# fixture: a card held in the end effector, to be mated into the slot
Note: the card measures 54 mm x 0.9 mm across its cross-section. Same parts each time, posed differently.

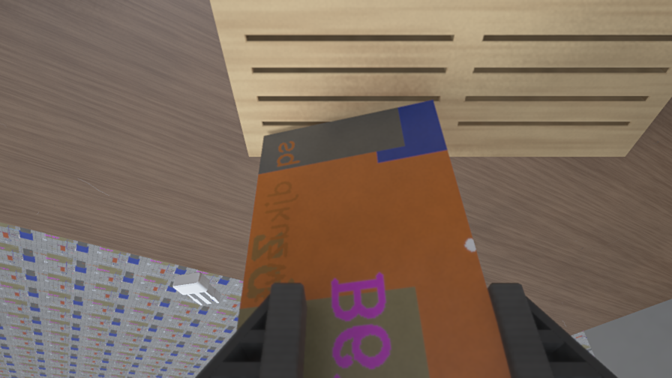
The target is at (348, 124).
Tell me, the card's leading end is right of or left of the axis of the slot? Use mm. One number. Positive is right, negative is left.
-1
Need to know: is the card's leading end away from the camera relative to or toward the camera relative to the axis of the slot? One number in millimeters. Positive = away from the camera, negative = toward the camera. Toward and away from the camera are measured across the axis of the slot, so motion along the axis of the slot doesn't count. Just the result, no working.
-3
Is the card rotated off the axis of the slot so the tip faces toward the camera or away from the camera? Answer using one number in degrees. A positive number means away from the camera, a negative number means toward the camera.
-3.5
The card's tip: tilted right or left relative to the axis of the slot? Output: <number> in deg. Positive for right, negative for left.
-1.6
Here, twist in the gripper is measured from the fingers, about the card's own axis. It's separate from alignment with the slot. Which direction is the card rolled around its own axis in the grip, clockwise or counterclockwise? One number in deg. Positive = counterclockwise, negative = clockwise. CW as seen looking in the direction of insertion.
14.2
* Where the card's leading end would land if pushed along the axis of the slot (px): (345, 115)

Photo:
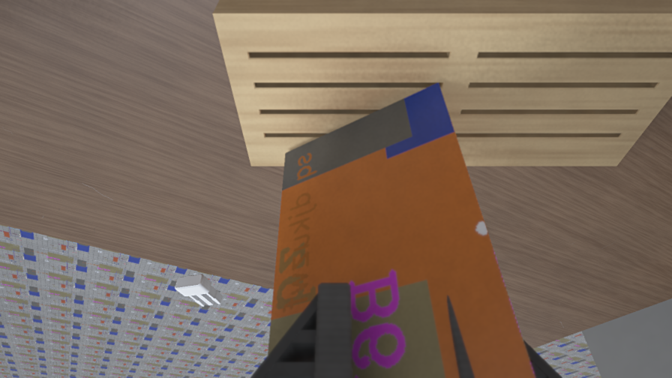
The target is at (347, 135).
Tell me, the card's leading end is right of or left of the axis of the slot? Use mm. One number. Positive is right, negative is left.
3
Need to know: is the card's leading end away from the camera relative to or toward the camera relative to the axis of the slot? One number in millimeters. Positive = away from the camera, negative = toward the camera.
-7
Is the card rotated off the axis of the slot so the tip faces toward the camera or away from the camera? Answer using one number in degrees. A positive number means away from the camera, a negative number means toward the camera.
-2.5
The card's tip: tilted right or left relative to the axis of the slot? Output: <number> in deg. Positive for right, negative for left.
-1.7
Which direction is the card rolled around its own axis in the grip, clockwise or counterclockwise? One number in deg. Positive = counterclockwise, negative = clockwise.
30.3
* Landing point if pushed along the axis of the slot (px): (355, 117)

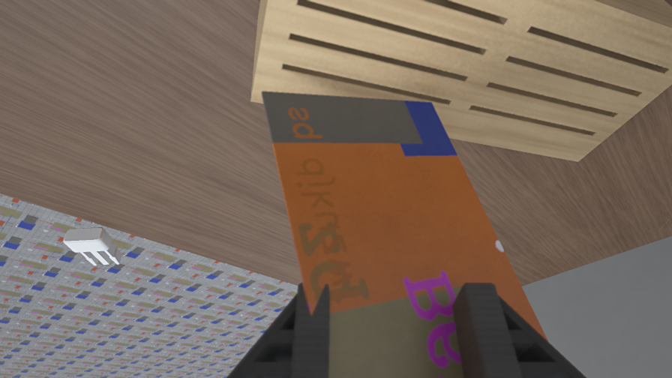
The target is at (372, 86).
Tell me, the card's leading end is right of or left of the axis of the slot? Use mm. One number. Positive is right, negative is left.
-6
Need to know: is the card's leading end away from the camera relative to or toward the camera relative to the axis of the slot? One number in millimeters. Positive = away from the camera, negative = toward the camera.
-3
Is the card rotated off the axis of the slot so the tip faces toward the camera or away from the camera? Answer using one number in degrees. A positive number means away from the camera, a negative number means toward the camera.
-11.0
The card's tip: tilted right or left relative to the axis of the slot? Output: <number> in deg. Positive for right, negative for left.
-8.0
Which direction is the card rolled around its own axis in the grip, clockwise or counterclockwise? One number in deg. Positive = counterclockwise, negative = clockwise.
-21.2
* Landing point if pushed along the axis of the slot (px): (352, 81)
